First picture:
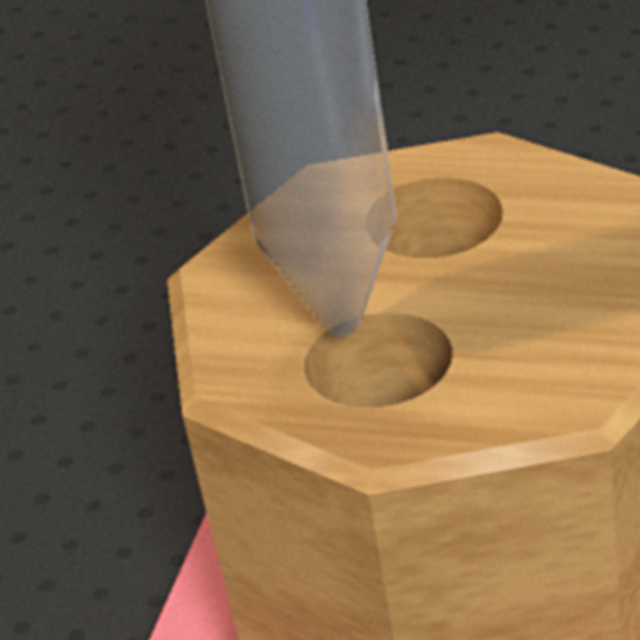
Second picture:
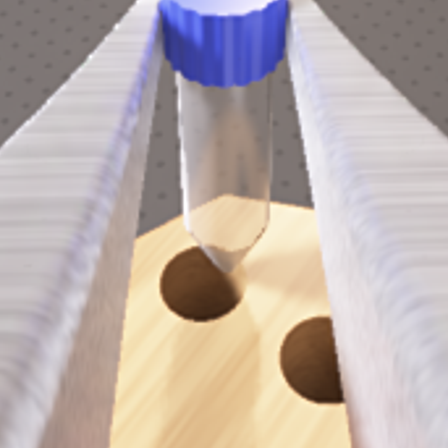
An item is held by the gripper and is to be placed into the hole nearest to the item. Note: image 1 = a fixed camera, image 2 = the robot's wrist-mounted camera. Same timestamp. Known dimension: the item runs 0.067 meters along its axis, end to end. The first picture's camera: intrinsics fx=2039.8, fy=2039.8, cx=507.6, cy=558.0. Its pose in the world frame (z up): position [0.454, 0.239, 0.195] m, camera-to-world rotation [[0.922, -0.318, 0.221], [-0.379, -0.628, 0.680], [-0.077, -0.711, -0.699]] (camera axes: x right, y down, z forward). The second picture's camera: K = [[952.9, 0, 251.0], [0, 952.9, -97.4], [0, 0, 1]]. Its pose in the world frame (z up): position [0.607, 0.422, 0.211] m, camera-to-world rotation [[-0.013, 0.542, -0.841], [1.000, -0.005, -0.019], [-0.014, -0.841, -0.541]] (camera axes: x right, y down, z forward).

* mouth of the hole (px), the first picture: (378, 359)
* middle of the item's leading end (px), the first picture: (342, 326)
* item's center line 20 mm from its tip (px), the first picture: (315, 170)
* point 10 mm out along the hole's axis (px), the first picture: (366, 285)
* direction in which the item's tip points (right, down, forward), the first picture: [0.08, 0.72, 0.69]
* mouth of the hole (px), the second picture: (203, 282)
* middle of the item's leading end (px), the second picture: (227, 263)
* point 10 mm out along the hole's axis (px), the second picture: (200, 247)
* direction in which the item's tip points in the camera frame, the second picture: [-0.01, 0.84, 0.54]
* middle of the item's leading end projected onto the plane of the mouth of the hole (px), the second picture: (228, 271)
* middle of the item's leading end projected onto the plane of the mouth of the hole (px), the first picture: (345, 342)

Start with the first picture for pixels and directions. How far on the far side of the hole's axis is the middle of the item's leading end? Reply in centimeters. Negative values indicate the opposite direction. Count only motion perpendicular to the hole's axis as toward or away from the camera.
0.4

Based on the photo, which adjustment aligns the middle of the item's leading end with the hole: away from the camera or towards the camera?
towards

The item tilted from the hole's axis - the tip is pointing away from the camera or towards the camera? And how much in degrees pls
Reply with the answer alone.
1.1 degrees towards

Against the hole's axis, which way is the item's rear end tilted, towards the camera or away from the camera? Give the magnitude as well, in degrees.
1.1 degrees away
